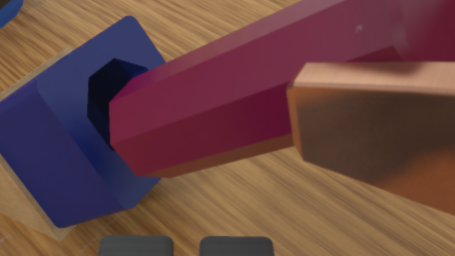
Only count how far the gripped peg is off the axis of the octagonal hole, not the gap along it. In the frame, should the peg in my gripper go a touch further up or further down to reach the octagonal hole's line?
up

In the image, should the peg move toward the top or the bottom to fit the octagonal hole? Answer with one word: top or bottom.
top

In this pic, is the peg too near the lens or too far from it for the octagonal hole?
Too near

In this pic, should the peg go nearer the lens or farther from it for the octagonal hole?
Farther

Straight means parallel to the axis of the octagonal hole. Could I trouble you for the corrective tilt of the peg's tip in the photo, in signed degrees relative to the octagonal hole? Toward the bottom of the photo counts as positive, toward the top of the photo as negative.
+2°
